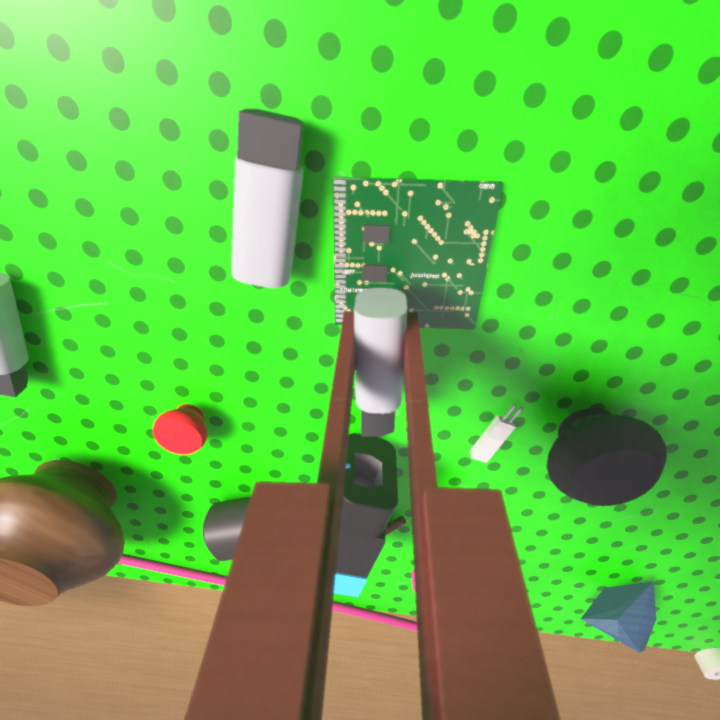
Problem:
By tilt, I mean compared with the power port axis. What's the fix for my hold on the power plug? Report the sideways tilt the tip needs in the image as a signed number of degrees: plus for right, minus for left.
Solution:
-14.6°
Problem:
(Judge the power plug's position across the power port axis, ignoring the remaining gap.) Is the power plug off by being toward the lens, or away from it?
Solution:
Toward the lens, 6 mm.
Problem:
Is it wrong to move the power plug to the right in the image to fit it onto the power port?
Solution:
No
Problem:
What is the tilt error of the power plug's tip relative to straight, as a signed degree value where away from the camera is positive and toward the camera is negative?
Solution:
+5.5°
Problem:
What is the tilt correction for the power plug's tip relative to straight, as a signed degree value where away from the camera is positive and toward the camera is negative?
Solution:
-5.5°
